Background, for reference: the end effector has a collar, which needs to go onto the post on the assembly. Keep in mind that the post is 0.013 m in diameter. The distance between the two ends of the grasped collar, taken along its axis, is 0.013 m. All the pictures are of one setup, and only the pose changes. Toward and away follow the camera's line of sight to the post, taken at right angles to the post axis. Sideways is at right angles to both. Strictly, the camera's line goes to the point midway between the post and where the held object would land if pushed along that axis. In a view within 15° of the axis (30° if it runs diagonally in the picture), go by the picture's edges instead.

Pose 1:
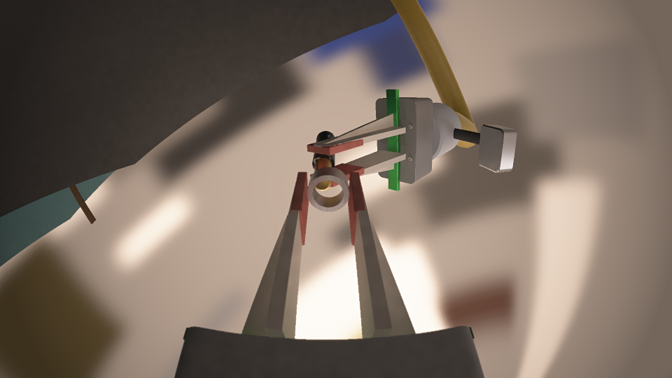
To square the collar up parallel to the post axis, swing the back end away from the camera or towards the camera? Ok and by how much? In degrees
Away, 3.3 deg

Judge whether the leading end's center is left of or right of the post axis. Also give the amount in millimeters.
Right, 5 mm

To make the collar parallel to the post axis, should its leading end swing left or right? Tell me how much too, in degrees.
Left, 1.3 deg

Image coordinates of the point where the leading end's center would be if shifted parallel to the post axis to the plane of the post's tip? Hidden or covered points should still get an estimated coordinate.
(328, 184)

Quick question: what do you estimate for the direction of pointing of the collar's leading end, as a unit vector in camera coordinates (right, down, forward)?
[0.01, -0.47, 0.88]

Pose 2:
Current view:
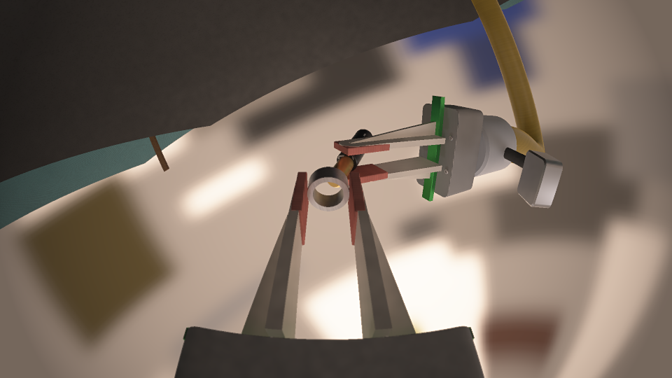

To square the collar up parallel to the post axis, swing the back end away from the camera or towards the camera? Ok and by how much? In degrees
Away, 11.2 deg

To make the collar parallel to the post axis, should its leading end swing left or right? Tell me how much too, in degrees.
Right, 18.6 deg

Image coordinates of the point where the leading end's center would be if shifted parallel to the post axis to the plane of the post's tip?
(334, 175)

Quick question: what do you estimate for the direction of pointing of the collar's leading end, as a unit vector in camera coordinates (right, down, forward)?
[-0.03, -0.57, 0.82]

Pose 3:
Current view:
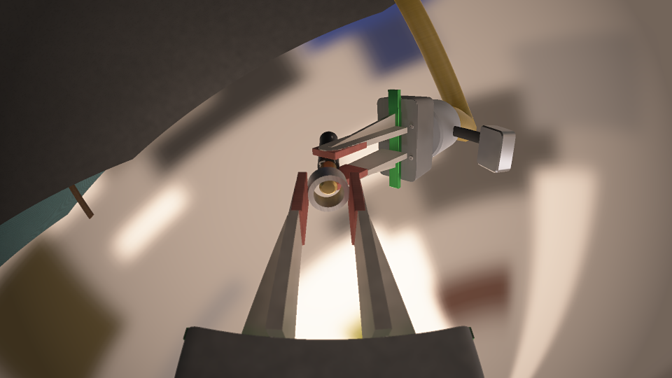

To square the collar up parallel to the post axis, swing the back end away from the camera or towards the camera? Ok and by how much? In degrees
Away, 5.5 deg

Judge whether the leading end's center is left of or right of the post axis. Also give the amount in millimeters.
Left, 1 mm

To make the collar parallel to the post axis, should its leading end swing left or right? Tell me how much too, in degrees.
Right, 5.9 deg

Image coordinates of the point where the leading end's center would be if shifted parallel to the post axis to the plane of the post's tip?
(327, 181)

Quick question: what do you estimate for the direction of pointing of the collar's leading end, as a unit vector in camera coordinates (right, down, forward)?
[-0.13, -0.48, 0.87]

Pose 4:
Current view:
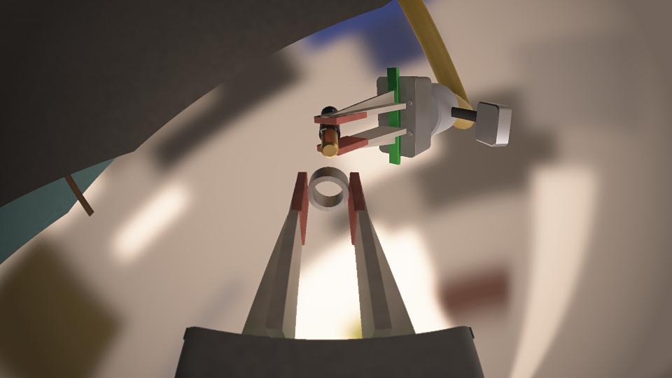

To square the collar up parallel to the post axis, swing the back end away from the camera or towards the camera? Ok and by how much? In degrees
Away, 2.9 deg

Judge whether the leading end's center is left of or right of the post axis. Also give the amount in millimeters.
0 mm

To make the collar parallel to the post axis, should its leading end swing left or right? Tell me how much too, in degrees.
Left, 3.6 deg

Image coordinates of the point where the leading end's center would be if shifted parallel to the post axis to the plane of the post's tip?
(329, 167)

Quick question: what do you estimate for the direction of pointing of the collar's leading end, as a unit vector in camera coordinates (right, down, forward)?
[0.03, -0.53, 0.85]

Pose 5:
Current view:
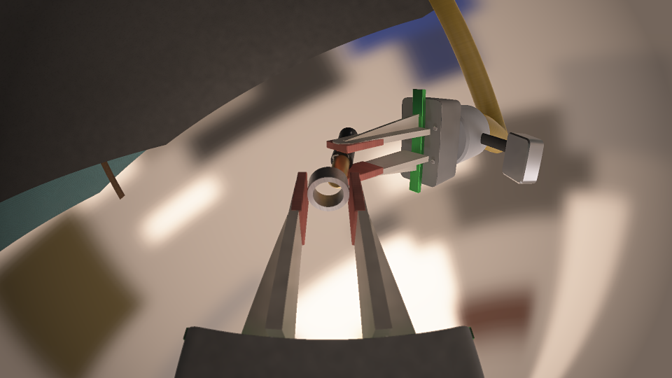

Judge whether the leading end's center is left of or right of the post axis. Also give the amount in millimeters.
Left, 5 mm

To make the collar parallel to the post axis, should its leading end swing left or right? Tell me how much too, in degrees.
Right, 9.3 deg

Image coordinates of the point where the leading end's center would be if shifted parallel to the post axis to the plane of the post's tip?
(329, 181)

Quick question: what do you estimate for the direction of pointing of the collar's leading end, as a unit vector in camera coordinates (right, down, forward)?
[-0.03, -0.57, 0.82]

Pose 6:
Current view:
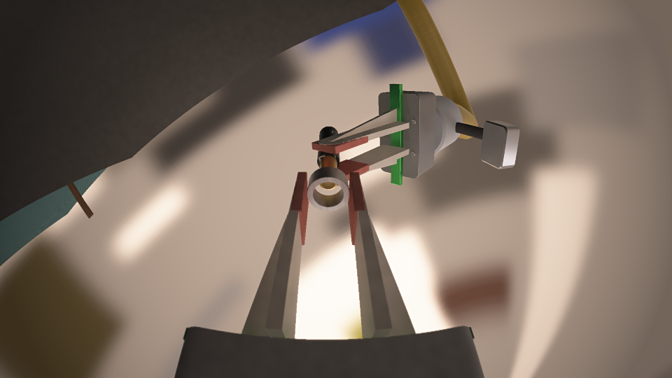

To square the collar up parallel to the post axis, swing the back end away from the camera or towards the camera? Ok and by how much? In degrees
0.0 deg

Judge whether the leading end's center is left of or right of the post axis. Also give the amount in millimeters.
0 mm

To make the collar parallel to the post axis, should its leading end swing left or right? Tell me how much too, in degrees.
0.0 deg

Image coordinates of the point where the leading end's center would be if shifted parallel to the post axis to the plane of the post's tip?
(328, 183)

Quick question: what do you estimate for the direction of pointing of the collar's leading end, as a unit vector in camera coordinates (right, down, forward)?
[-0.03, -0.57, 0.82]

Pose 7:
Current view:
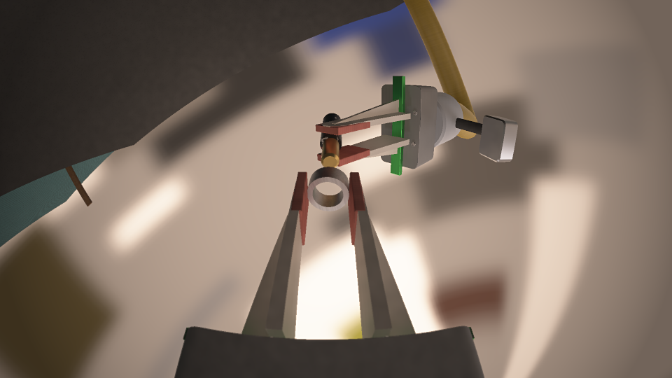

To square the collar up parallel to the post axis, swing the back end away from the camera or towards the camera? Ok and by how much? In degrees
0.0 deg

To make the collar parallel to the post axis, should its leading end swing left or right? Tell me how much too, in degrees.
Left, 2.6 deg

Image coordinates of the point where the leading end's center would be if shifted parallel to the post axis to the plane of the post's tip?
(329, 173)

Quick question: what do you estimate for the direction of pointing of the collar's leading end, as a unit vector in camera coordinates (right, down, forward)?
[0.04, -0.56, 0.82]

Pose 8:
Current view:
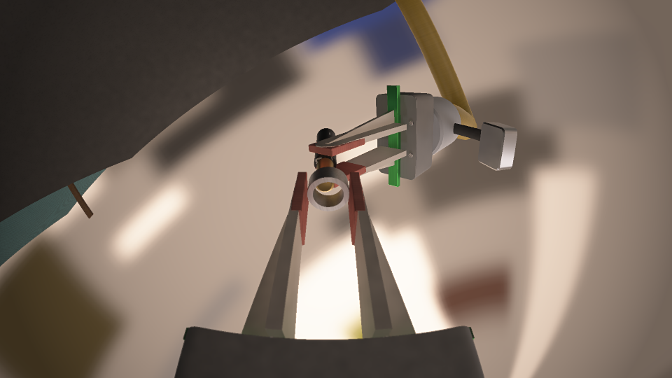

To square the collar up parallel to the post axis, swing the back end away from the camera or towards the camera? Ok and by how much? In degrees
0.0 deg

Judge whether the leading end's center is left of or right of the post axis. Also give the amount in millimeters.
Right, 3 mm

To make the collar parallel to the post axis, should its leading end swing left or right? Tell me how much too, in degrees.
Left, 0.1 deg

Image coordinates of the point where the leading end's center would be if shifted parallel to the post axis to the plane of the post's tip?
(328, 183)

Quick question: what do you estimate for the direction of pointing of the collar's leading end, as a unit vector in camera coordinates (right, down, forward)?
[-0.03, -0.57, 0.82]
